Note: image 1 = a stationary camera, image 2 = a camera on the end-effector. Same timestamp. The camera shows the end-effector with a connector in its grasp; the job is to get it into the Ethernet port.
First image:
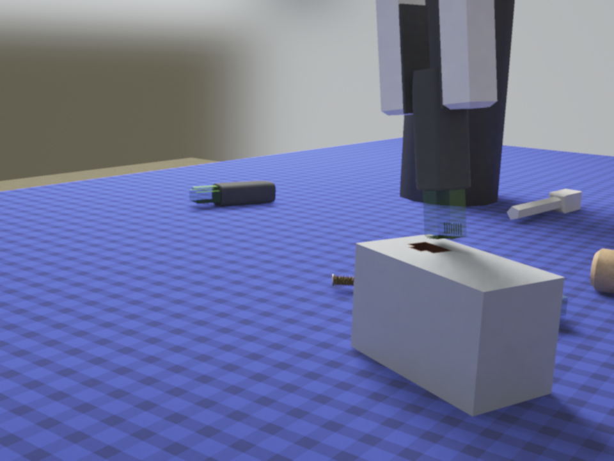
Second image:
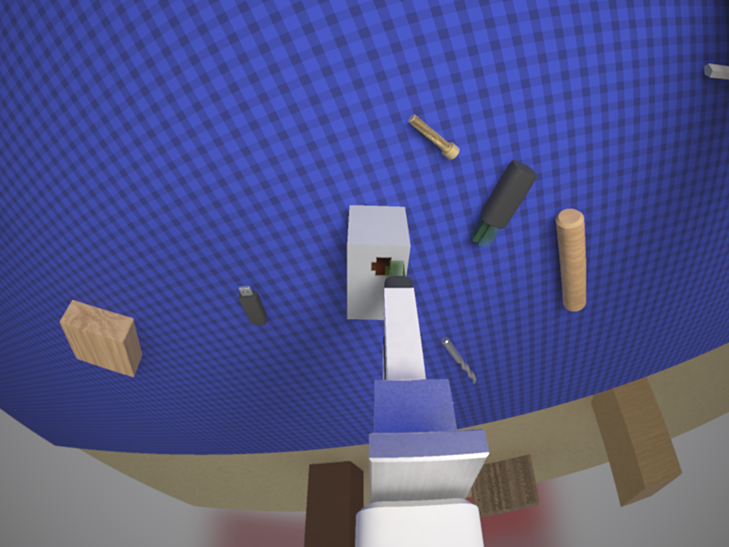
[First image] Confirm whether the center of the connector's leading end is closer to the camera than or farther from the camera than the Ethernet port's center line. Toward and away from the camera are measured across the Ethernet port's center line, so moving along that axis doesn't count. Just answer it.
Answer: farther
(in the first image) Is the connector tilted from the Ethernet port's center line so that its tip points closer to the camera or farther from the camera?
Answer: closer
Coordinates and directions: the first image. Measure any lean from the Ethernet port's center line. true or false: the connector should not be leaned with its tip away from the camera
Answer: false
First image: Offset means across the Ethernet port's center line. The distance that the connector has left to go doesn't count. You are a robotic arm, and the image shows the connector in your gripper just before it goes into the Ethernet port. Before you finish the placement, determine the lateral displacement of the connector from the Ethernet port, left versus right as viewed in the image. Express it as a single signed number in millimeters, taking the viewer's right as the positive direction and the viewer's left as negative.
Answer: +5 mm
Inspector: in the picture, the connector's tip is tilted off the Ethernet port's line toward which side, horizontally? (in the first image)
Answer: Right
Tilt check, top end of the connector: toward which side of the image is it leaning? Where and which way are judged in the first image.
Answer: Left
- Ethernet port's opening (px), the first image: (429, 247)
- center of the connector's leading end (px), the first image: (445, 237)
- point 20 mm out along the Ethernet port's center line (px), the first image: (433, 182)
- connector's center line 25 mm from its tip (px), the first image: (442, 155)
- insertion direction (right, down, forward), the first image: [-0.03, 0.97, 0.22]
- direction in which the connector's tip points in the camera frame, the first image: [0.06, 0.99, 0.11]
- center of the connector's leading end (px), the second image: (396, 270)
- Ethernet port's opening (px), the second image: (383, 266)
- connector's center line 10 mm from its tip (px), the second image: (397, 282)
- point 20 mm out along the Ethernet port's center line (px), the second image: (384, 295)
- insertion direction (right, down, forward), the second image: [0.00, -0.69, 0.73]
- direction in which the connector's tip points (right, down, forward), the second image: [0.01, -0.57, 0.82]
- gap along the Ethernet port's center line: 3 mm
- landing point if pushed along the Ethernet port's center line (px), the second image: (396, 266)
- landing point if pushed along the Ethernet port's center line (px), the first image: (444, 245)
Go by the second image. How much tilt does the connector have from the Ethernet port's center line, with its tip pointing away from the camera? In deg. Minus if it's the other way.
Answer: 8
